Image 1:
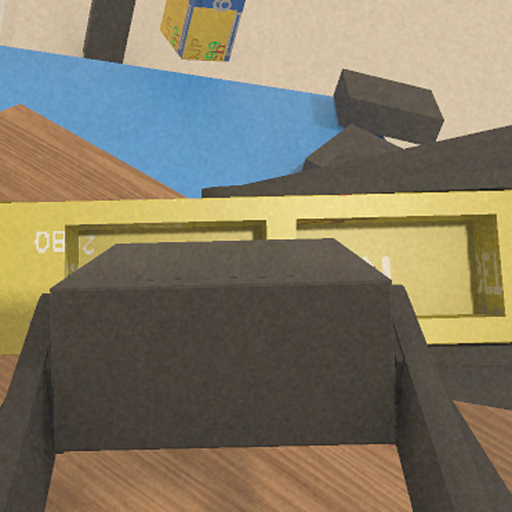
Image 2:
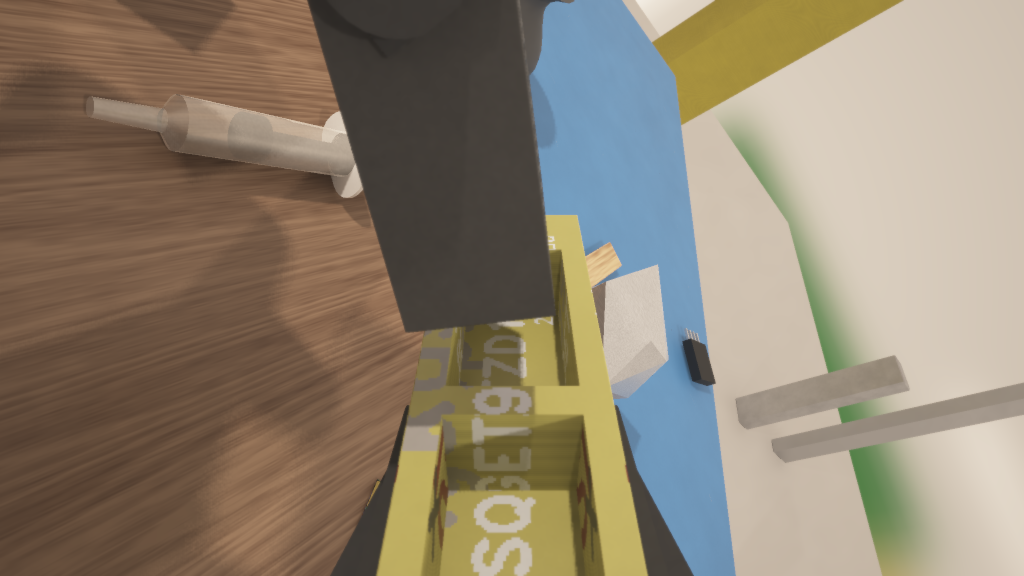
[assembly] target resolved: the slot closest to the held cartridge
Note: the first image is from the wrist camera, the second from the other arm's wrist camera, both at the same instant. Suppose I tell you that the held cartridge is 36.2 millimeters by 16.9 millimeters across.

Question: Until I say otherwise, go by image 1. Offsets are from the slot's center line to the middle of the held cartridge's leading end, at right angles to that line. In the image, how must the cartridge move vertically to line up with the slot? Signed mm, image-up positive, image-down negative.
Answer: +3.3 mm
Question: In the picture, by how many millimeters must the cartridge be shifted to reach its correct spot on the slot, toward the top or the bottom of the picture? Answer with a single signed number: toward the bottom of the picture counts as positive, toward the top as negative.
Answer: -3.3 mm
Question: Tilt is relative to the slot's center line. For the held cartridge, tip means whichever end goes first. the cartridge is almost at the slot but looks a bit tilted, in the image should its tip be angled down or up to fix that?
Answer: its tip should be angled down.
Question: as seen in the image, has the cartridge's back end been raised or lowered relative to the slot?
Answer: it's been lowered.
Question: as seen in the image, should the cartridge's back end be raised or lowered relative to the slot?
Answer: it should be raised.
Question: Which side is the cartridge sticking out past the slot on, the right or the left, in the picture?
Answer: right
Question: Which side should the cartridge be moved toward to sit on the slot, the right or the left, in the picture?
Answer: left
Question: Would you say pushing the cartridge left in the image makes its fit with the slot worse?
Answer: No
